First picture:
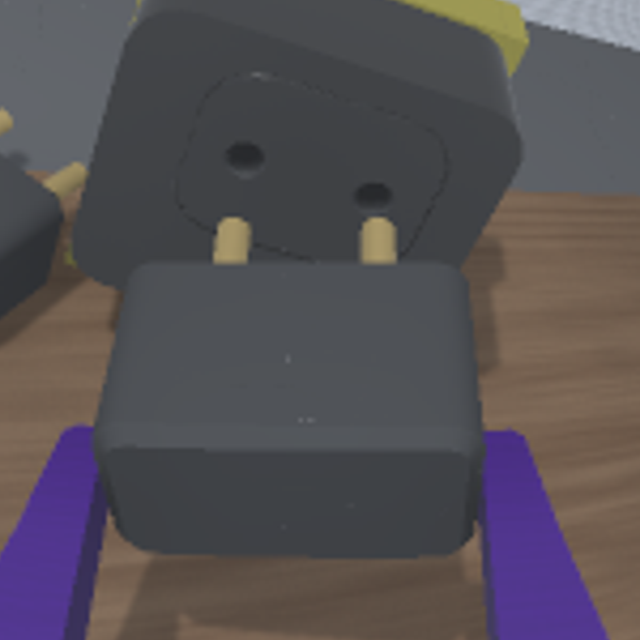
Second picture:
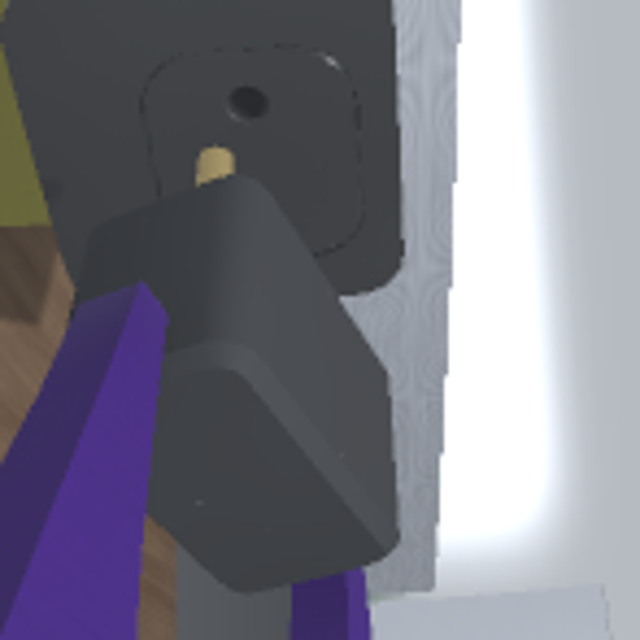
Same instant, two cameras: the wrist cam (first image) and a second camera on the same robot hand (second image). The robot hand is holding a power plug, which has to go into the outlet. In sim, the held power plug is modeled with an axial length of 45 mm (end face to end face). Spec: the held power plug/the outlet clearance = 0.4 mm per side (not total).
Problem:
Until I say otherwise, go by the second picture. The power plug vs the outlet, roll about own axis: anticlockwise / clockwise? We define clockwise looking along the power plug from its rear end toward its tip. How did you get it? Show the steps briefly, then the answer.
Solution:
Across its tip, its midline runs from (237, 216) to (266, 205)
Matched to the outlet, that would run from (236, 212) to (268, 210)
So it's rolled about 21° anticlockwise
Final answer: anticlockwise

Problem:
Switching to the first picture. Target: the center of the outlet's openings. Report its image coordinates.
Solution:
(309, 179)

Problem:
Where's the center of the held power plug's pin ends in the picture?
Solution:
(306, 228)

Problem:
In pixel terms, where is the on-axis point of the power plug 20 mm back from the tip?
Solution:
(299, 336)

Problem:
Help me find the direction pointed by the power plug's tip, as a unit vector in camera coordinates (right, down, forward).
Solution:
[0.00, -0.60, 0.80]

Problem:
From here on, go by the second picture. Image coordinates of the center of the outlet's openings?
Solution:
(255, 162)

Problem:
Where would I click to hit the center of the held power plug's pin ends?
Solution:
(252, 211)

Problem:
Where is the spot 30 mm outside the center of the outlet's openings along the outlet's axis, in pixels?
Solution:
(245, 318)

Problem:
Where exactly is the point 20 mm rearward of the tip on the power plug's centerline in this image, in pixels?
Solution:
(245, 321)

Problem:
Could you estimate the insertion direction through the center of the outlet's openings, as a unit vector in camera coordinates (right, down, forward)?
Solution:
[0.00, -0.60, 0.80]

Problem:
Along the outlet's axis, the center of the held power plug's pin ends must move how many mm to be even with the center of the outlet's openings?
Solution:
10.6 mm

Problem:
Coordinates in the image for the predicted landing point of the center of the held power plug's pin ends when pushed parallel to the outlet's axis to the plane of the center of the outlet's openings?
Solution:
(255, 161)

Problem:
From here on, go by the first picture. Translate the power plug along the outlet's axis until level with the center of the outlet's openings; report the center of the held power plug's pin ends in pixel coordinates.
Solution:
(309, 179)
